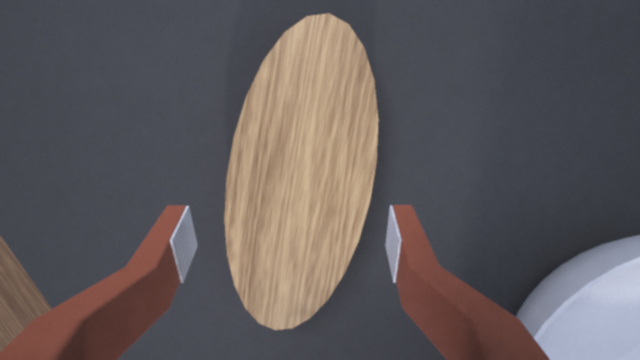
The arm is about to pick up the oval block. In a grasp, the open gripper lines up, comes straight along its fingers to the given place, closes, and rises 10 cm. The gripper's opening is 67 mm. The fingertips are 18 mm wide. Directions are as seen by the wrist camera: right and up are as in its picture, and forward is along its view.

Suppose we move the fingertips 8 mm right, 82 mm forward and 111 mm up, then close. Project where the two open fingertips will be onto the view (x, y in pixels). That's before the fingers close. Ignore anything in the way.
[255, 9] and [375, 9]

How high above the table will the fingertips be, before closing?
12 mm

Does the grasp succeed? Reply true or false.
false

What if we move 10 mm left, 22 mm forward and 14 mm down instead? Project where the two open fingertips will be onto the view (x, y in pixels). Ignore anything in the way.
[185, 254] and [352, 253]

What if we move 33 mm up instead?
[193, 130] and [387, 130]

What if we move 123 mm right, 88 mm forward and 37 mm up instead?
[458, 143] and [575, 143]

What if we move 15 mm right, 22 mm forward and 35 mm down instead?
[249, 306] and [416, 305]
